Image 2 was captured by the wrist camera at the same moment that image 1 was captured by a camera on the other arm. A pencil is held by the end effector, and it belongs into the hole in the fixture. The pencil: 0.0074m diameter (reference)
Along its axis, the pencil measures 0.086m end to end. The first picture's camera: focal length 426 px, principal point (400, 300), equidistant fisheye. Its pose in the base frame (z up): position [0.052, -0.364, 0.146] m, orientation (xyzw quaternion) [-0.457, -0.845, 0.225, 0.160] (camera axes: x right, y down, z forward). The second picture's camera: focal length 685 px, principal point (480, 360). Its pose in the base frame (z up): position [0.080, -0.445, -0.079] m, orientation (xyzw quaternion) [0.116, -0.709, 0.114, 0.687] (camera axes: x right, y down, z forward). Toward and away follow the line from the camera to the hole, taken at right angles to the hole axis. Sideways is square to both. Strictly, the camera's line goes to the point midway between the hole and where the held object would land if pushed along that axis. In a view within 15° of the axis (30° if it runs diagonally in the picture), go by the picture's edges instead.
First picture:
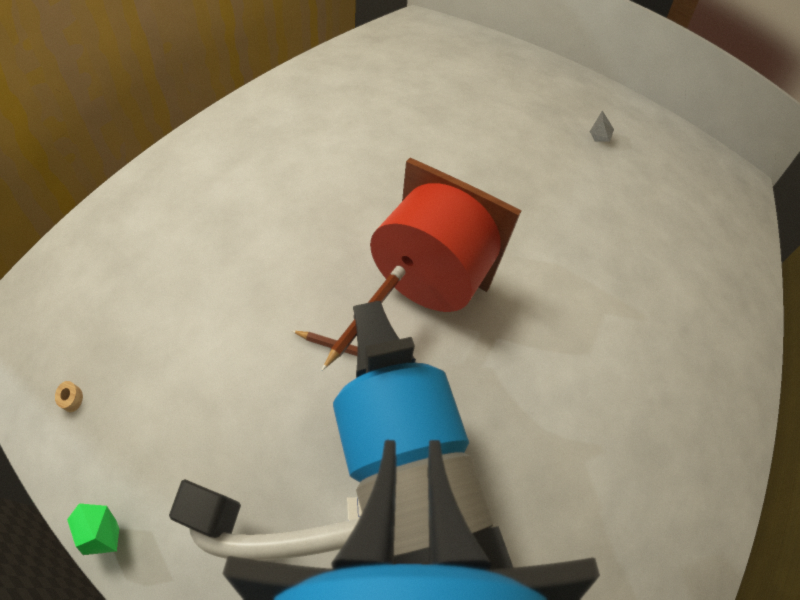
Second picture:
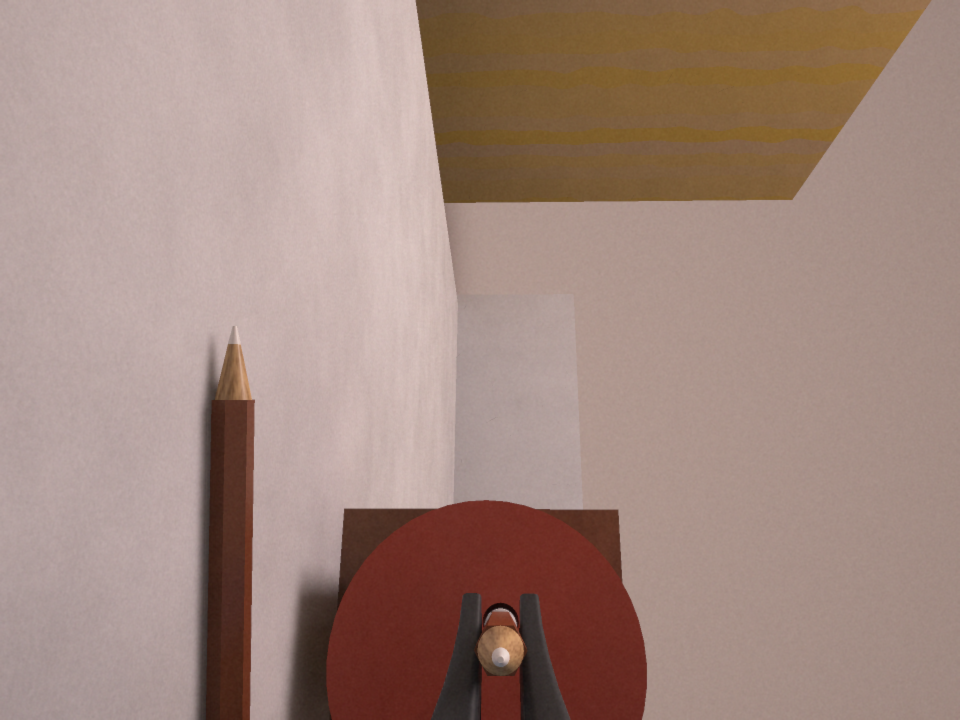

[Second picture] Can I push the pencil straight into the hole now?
Yes. It's lined up and straight, so push it straight in.
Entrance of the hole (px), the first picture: (407, 260)
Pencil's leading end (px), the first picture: (401, 269)
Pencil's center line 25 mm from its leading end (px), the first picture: (380, 295)
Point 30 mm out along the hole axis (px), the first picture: (382, 292)
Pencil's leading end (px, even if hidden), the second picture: (500, 624)
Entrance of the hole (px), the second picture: (500, 621)
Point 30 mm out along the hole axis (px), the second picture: (500, 628)
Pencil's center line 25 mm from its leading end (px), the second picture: (500, 630)
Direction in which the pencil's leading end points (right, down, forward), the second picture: [0.03, 0.32, 0.95]
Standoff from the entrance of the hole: 8.1 mm
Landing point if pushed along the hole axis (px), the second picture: (500, 623)
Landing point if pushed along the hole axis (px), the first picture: (407, 261)
